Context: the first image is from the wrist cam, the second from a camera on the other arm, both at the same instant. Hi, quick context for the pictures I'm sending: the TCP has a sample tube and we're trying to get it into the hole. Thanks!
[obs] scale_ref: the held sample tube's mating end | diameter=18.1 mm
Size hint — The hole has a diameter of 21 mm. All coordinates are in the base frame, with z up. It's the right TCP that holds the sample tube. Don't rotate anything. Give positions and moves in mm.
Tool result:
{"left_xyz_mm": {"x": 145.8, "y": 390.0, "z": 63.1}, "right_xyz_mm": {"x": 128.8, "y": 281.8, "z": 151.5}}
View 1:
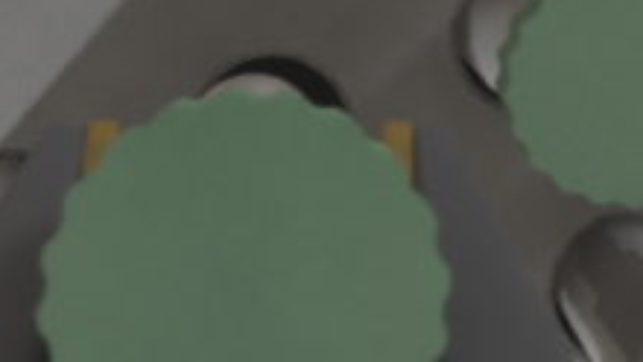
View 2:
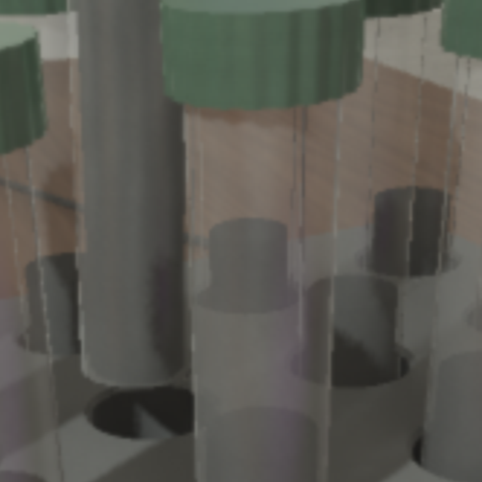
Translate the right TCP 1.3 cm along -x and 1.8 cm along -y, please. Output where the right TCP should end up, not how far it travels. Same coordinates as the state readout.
{"x": 115.8, "y": 263.8, "z": 151.5}
